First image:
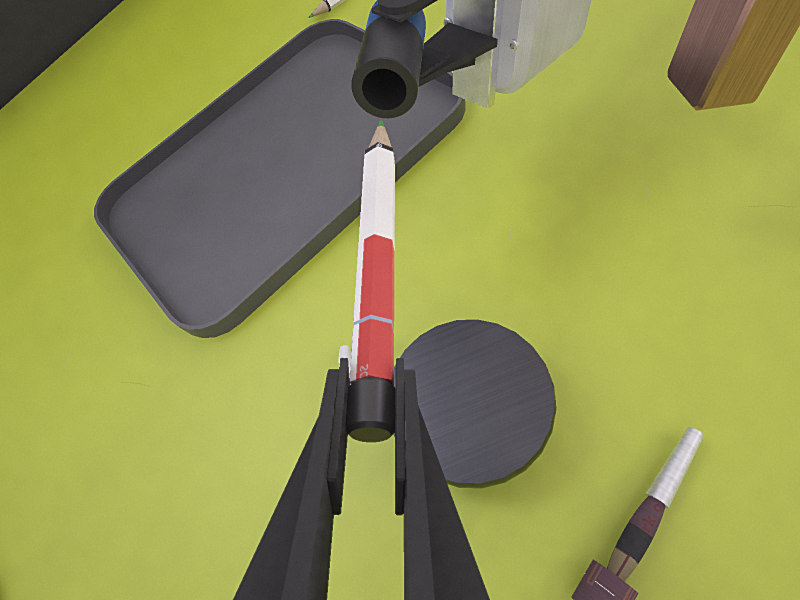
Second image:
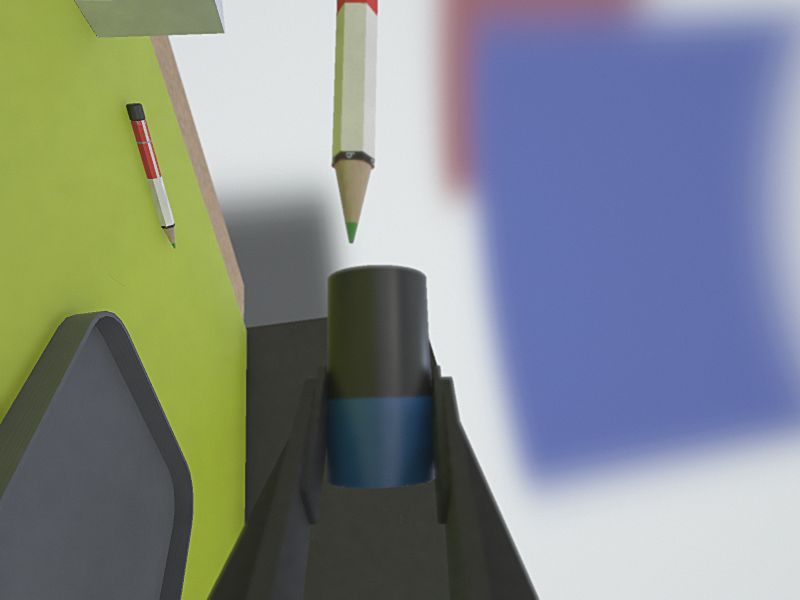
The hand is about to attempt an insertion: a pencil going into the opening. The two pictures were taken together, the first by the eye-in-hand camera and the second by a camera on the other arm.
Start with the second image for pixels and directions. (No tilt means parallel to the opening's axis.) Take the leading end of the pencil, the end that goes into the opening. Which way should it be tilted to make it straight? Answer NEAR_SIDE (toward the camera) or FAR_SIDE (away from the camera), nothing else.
NEAR_SIDE

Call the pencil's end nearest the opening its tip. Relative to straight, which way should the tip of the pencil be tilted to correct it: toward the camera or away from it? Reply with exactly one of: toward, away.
toward

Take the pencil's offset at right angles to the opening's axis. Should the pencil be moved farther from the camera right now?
No

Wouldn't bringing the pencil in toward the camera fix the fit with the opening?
Yes

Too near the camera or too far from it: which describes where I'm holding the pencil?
Too far from it.

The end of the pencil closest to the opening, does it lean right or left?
It leans left.

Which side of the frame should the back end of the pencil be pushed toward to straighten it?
Left

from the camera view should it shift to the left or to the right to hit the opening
to the right

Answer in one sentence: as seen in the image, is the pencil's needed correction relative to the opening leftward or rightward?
Its needed correction is rightward.

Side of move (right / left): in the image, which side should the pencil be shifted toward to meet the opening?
Right
